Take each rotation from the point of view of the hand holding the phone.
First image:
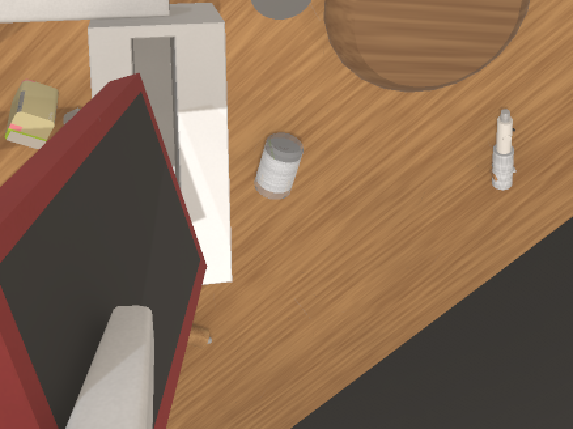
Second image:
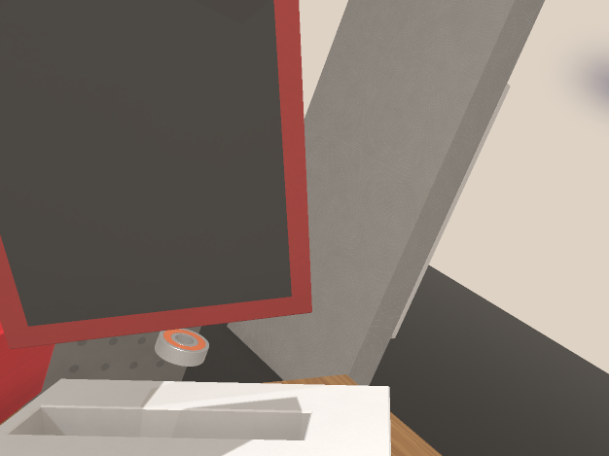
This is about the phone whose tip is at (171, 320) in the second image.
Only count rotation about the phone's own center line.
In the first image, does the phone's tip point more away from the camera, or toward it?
away
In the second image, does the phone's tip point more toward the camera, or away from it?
away
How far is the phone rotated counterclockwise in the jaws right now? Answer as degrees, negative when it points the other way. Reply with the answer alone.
16.4
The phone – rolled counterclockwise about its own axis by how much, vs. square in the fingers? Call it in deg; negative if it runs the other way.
16.4
